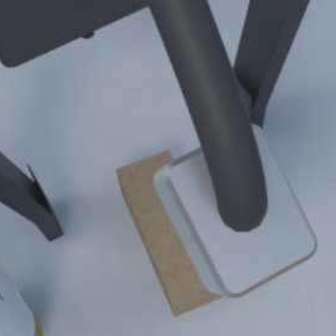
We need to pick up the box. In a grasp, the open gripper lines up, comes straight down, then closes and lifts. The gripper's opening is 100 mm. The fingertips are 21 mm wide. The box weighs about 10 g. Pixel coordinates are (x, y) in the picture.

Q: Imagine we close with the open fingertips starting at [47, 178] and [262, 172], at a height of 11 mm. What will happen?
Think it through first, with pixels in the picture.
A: Way in: clear.
The fingers overlap it by 13 mm from their tips.
Width at the pads: 29 mm
Once gripped, the pads press on it about 10° from head-on.
Weight: about 10 g
Center of mass: [171, 231], 29 mm horizontally from the middle of where it's gripped
The pads can hold that.
Answer: It's held firmly, and lifts cleanly.
